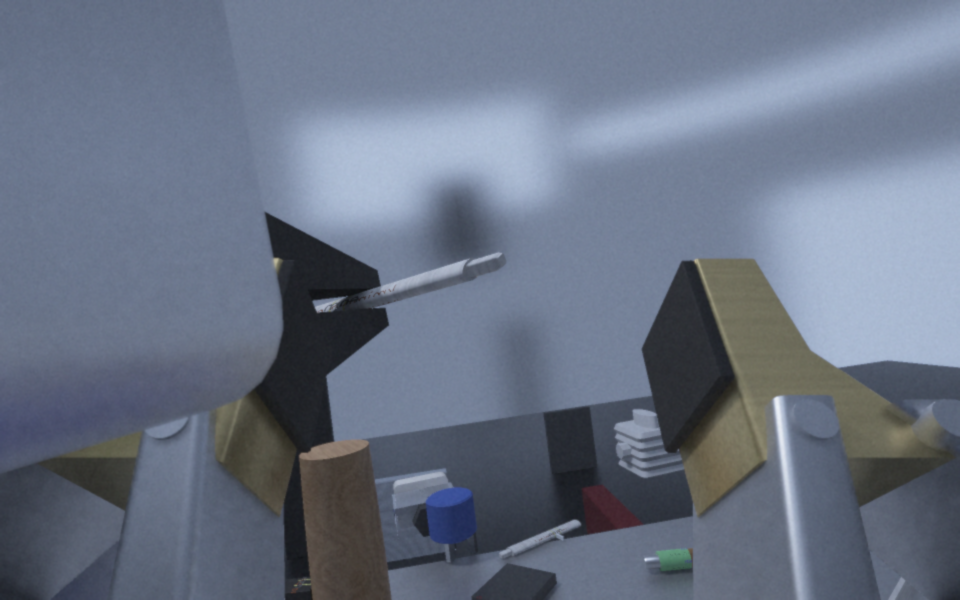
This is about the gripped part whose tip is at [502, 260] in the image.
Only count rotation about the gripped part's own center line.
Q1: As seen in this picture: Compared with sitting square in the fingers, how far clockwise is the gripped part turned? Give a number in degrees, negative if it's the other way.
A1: -20
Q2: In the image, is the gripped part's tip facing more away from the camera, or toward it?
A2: Toward
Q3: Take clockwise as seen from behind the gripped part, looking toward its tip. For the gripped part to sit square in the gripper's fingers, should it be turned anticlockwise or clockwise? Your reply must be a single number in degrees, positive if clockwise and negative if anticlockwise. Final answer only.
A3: -20
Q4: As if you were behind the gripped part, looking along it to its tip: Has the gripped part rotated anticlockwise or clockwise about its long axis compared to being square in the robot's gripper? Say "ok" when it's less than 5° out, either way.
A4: Clockwise
